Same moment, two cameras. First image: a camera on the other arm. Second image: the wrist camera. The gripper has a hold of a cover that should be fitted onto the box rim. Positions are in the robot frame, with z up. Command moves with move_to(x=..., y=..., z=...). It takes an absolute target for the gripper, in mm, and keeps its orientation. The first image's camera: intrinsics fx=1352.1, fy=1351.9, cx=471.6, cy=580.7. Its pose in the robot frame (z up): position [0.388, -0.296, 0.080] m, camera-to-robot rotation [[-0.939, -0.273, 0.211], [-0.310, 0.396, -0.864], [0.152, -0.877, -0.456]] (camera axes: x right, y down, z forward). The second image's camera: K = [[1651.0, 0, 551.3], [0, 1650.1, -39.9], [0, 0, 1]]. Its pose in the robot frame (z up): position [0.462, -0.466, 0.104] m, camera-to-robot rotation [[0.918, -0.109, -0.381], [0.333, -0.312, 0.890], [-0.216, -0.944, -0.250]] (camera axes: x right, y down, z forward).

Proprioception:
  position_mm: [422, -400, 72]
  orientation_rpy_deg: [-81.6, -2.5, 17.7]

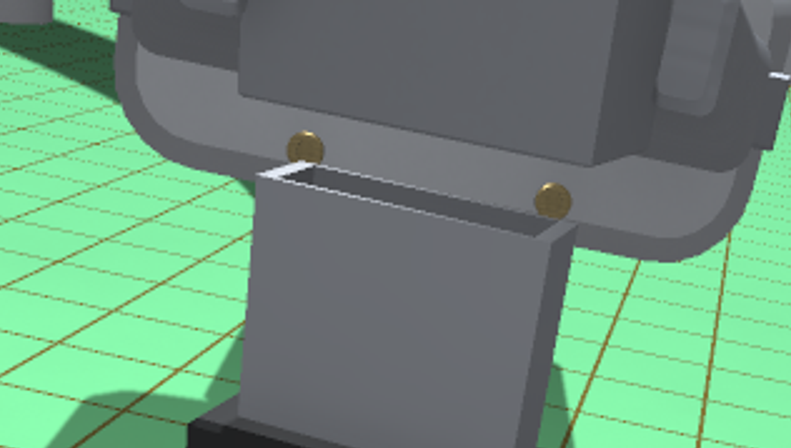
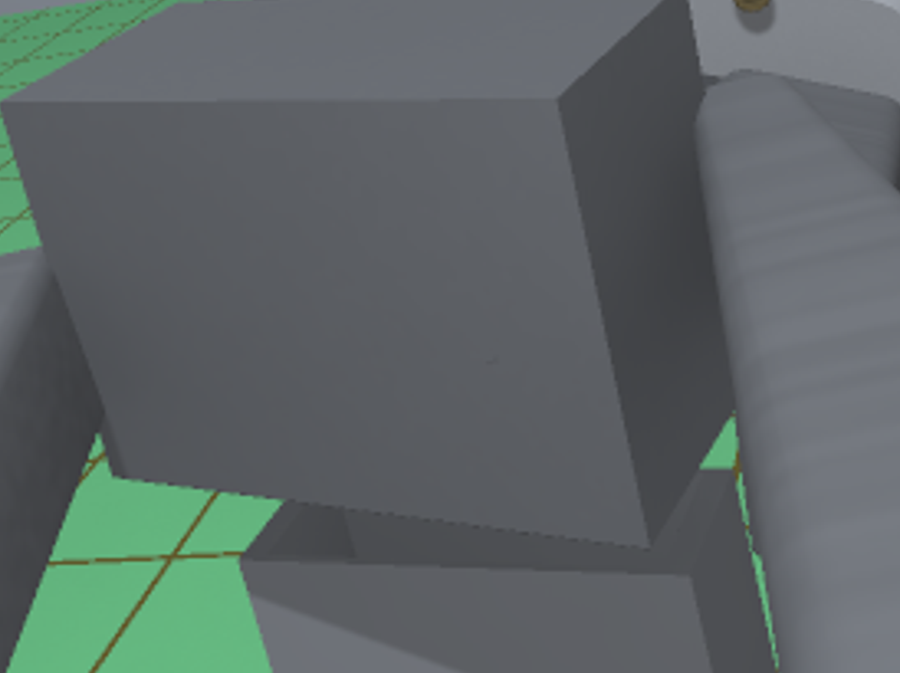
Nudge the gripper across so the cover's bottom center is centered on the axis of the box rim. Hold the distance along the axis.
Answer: move_to(x=423, y=-398, z=72)
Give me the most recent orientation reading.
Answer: [-81.6, -2.5, 17.7]
